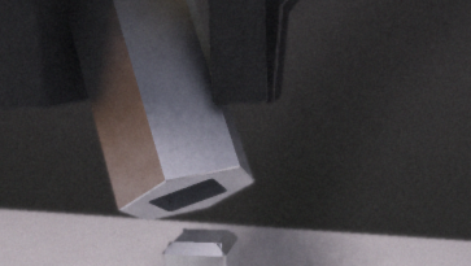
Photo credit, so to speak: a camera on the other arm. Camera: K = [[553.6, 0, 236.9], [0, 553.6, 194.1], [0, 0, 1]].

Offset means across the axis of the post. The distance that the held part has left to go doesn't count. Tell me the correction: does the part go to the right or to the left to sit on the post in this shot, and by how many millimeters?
To the right, 1.8 millimeters
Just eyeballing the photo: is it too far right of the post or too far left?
It's too far left.
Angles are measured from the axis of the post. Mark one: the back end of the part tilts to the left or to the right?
left
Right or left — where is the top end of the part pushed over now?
It is pushed over to the left.
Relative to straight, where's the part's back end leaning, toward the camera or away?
It's leaning away from the camera.
